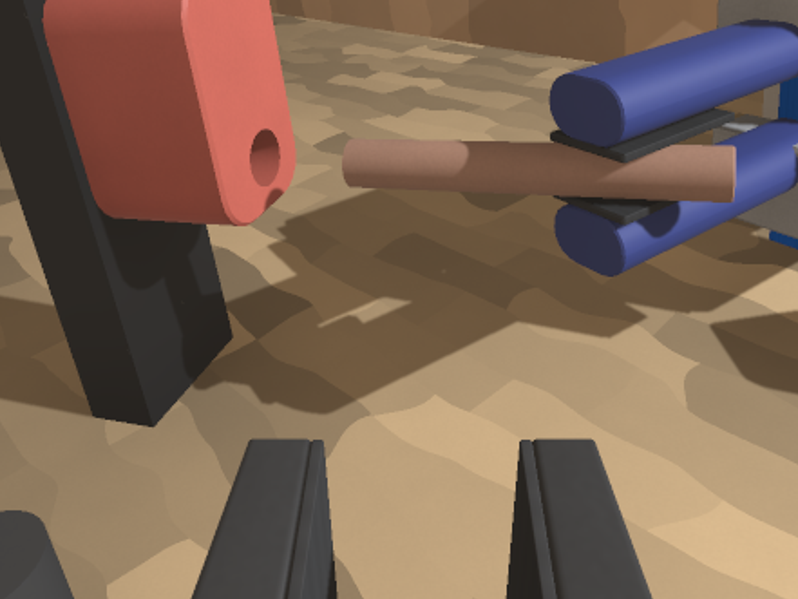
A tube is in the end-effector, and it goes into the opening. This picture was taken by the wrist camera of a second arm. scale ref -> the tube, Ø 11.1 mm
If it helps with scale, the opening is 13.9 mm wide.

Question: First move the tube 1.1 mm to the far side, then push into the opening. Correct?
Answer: Yes. It's already straight, so go ahead.
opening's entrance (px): [265, 157]
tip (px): [352, 163]
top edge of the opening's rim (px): [266, 128]
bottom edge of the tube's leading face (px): [351, 187]
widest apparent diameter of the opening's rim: 58 px
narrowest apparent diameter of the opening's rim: 30 px
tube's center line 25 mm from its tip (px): [458, 166]
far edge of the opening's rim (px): [280, 158]
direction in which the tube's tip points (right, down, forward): [-0.94, -0.03, 0.33]
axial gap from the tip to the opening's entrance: 23.1 mm
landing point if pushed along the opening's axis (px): [262, 159]
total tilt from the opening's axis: 0°
